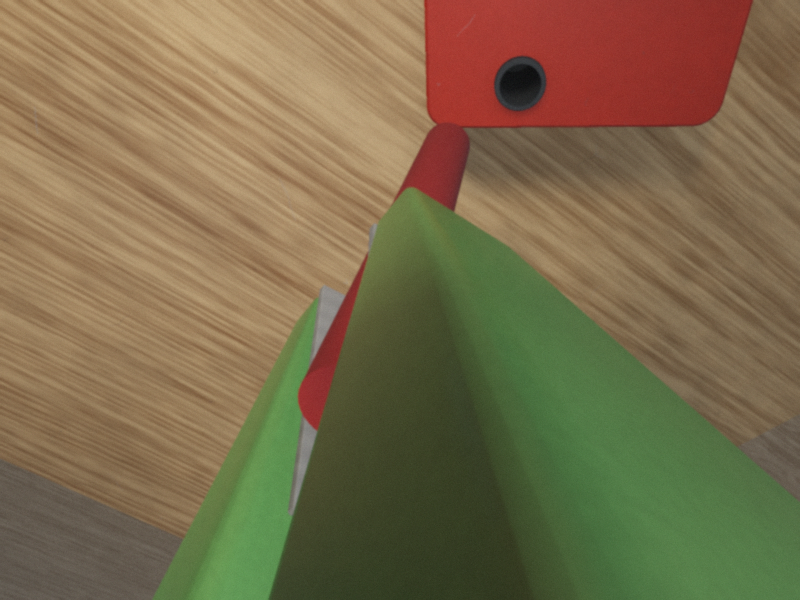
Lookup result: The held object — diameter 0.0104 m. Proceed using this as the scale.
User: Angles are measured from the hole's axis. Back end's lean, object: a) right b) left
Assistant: b

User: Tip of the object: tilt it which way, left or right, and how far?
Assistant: 2° to the left

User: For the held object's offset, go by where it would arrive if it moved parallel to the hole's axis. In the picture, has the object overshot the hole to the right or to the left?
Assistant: It has overshot to the left.

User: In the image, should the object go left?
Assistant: No

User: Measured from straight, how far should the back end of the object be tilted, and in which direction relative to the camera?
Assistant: 5°, away from the camera

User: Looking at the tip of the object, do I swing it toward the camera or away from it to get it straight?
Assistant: Toward

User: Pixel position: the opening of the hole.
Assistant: (520, 85)

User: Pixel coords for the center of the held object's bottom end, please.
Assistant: (447, 145)

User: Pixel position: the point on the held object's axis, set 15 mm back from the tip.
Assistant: (439, 167)

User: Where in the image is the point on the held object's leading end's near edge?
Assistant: (446, 122)

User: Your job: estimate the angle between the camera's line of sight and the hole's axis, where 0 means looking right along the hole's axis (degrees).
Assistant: 16

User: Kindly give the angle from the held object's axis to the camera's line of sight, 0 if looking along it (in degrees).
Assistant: 17

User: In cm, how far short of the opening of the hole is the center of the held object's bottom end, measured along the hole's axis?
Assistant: 5.05 cm

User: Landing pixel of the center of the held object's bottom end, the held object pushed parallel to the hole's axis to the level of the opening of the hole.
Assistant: (457, 83)

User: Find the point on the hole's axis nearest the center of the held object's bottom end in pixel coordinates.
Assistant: (530, 149)

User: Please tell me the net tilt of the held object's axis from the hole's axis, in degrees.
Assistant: 5
